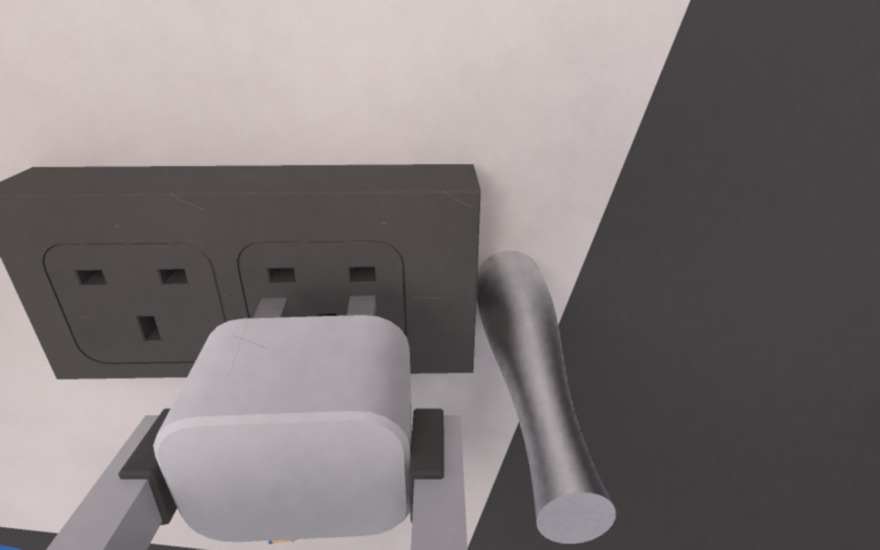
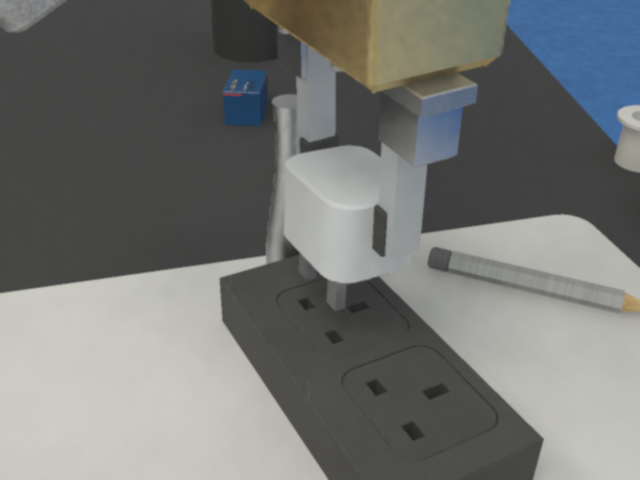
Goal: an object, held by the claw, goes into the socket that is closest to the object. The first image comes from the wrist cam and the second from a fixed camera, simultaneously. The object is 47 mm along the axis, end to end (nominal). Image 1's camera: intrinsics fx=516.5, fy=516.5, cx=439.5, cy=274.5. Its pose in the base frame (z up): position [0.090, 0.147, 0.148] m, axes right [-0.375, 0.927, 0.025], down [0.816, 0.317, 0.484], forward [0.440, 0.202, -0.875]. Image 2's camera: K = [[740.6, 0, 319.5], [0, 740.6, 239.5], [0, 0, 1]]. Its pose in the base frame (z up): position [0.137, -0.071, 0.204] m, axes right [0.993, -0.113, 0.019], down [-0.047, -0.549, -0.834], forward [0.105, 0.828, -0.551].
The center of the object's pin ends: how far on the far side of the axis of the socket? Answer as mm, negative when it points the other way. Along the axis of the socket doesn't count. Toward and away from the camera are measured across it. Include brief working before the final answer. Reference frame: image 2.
Image 2: leading end at (342, 284), socket at (341, 311)
Image 1: leading end at (324, 332), socket at (325, 304)
Let g be the gap along the axis, d the offset away from image 2's camera, and s the offset to the right in image 2
s ≈ 0.0 mm
In image 2 it looks 10.4 mm out along the axis: 0.78 g + 0.63 d = 10.4
In image 1 it looks 1.7 mm across the axis (right is positive): 0.98 d - 0.19 s = 1.7
Solving: g = 11.9 mm, d = 1.7 mm
=> 1.7
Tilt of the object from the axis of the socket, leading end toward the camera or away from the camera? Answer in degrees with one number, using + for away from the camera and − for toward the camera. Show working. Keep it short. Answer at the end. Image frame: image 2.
If it were straight, the object would be seen about 53° from end-on
It's seen about 56° from end-on
Its back end leans 56 - 53 = 3° away from the camera, so its leading end points toward the camera
=> -3
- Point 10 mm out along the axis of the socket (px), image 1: (319, 325)
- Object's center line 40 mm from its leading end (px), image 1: (296, 456)
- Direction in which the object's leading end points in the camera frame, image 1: [-0.05, -0.52, 0.85]
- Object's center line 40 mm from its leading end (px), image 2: (349, 190)
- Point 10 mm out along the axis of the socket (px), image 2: (342, 291)
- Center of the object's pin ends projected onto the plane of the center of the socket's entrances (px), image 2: (341, 309)
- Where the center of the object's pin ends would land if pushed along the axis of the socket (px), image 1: (331, 307)
